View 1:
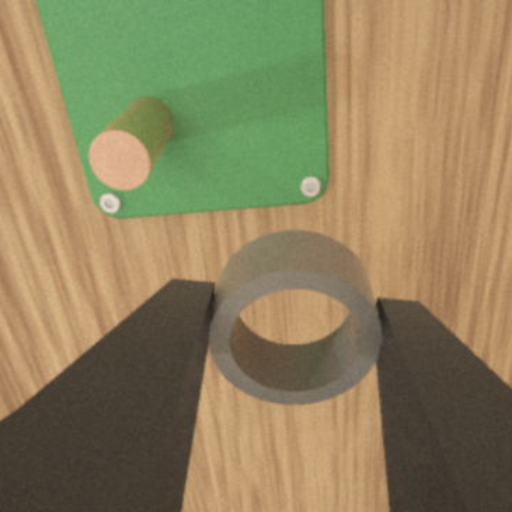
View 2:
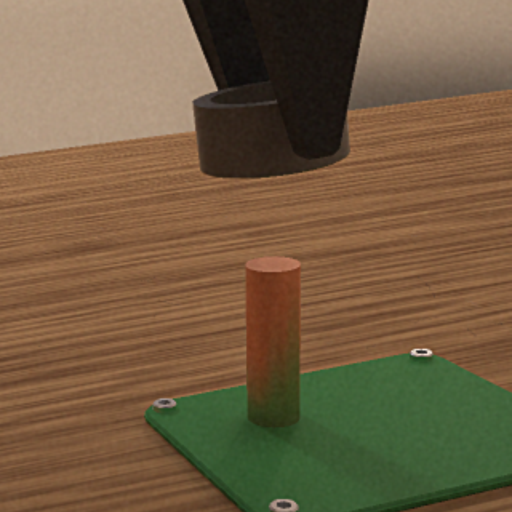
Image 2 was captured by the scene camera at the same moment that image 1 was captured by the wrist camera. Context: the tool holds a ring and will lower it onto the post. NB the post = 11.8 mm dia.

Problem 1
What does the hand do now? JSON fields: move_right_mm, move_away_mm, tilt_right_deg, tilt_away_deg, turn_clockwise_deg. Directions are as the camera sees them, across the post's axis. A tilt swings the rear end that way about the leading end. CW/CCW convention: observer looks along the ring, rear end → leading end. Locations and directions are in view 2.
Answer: {"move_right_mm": -0.3, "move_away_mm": 36.9, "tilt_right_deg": 5, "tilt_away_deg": 0, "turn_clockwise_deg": 0}
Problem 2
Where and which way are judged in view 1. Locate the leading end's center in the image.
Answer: [294, 298]
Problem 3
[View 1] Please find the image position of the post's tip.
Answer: [119, 161]
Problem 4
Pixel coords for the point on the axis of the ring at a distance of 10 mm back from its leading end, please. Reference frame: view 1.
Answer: [295, 334]
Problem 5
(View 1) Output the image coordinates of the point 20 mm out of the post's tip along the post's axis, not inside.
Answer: [94, 194]
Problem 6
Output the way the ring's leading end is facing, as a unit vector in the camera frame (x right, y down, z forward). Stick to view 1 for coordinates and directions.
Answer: [-0.02, -0.62, 0.79]
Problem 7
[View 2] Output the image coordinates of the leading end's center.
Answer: [273, 160]
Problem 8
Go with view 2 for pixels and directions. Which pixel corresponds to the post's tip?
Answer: [272, 264]
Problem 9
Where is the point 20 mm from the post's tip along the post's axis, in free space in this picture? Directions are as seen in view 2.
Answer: [272, 174]
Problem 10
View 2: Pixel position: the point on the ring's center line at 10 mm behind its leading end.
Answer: [268, 105]
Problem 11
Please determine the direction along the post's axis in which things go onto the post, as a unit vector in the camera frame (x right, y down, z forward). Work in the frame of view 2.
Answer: [0.08, 0.95, 0.31]
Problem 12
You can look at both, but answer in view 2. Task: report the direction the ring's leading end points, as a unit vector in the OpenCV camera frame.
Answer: [0.16, 0.94, 0.30]
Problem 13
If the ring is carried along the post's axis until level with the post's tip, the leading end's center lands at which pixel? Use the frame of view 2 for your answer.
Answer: [274, 320]
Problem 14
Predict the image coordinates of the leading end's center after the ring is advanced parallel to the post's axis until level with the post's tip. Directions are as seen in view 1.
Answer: [286, 230]
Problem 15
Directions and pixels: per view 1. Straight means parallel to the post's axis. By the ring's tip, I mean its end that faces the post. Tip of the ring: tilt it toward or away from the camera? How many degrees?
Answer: Away, 5°
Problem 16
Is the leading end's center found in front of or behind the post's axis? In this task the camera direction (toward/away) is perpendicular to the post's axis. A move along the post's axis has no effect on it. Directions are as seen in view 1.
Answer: behind
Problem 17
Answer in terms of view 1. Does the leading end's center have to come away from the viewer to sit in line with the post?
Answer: no
